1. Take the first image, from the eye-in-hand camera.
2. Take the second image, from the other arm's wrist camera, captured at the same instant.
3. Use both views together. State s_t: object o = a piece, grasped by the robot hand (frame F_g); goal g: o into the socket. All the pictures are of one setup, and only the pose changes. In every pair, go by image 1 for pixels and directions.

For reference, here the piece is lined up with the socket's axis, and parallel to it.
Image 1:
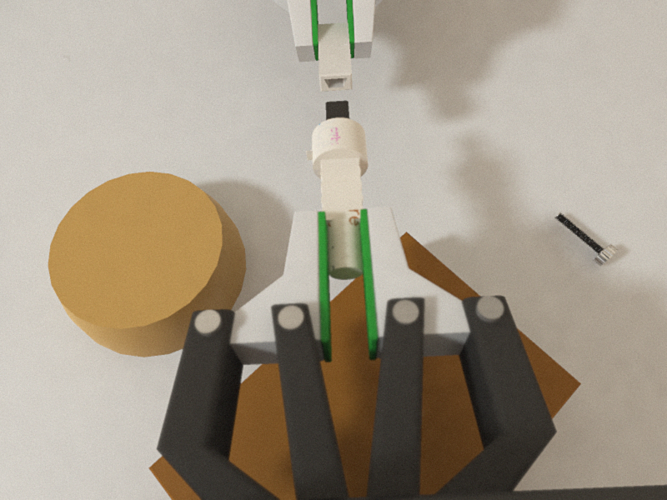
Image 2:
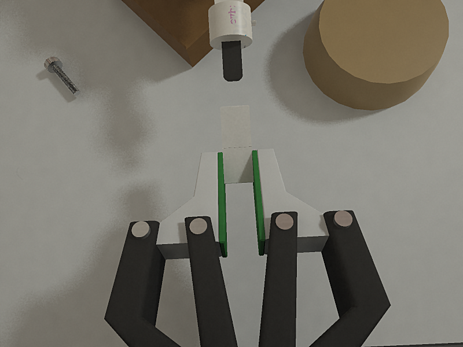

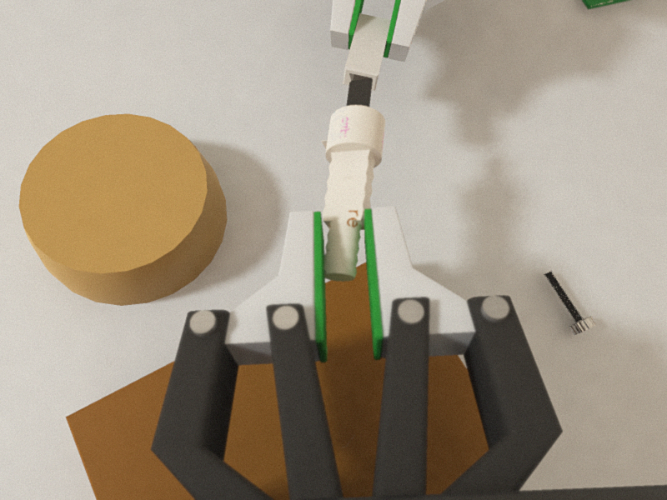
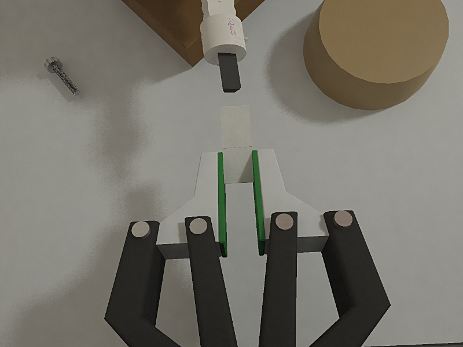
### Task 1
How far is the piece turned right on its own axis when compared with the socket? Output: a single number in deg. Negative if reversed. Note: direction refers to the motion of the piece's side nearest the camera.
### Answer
-22

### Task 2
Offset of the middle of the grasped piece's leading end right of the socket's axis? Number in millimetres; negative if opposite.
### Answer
+0.8

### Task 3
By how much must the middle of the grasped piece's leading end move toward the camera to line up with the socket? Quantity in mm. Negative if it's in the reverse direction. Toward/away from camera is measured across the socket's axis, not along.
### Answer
-3.3
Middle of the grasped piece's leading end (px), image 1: (362, 82)
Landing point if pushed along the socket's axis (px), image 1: (365, 70)

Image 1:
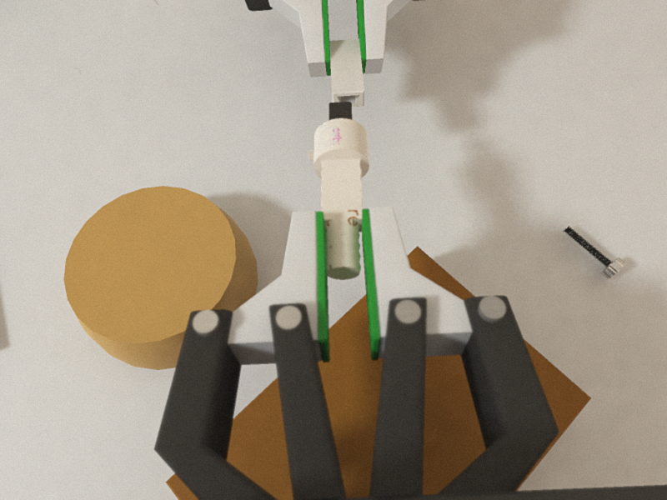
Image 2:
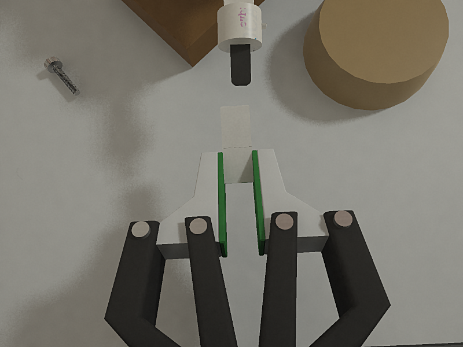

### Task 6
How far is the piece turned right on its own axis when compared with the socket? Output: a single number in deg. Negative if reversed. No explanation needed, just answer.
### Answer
0

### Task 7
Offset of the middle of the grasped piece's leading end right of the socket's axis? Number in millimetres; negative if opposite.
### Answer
-2.3

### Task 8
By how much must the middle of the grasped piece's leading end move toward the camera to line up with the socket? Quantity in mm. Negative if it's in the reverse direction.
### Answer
-3.5
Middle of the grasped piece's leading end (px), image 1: (340, 105)
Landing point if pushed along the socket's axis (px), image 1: (339, 90)

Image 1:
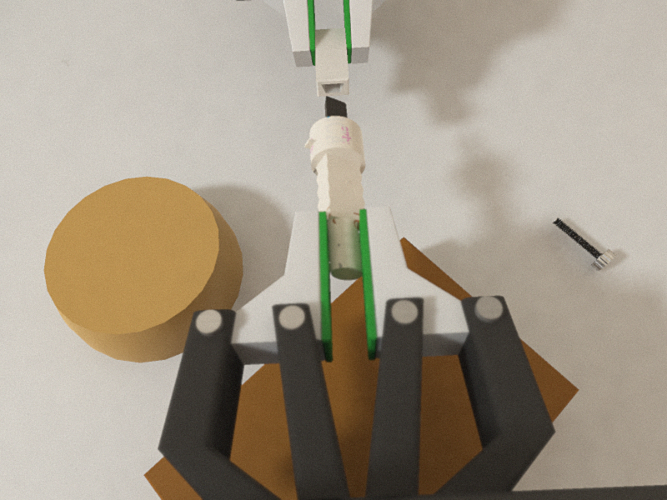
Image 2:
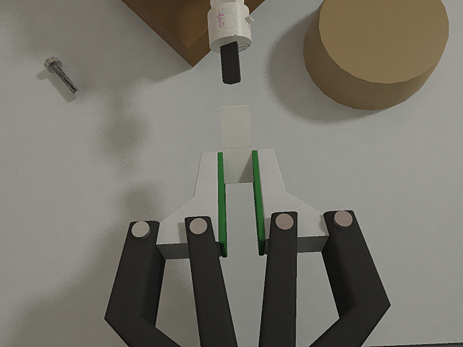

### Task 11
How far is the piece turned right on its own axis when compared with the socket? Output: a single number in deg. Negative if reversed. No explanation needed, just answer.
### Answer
+30

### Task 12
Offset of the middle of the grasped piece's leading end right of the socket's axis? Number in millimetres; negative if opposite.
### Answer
0.0

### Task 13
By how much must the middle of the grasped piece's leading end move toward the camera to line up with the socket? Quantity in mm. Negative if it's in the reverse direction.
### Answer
-1.5
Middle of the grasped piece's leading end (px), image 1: (333, 102)
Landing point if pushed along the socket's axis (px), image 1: (332, 83)
